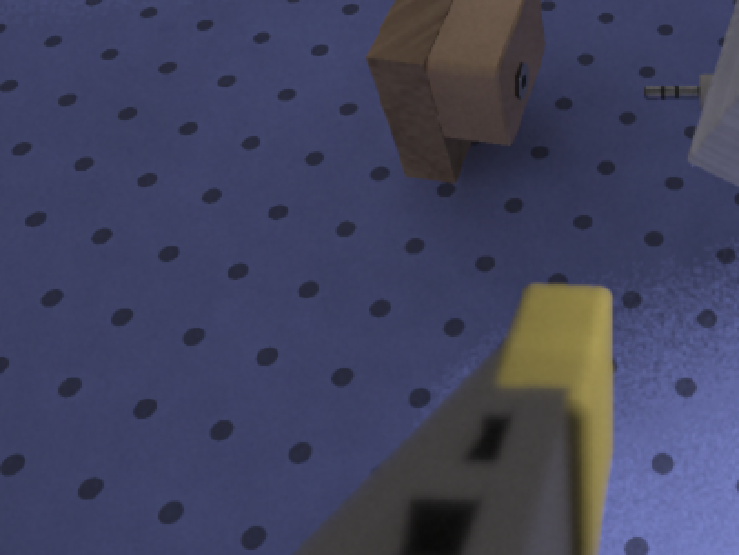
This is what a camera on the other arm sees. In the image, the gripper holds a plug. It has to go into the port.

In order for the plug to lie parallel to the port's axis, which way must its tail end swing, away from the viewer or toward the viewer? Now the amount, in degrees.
Hard to tell from this view: probably between 26 deg toward and 3 deg away. I'd look again from closer, or from another side.
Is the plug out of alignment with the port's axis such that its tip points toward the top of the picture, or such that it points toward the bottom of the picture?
Down
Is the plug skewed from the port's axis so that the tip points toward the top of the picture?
No
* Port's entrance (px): [523, 81]
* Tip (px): [644, 92]
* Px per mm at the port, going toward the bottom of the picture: 3.9
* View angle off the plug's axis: 89 deg
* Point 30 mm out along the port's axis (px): [639, 95]
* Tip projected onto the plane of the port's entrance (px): [526, 78]
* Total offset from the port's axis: 0.0022 m
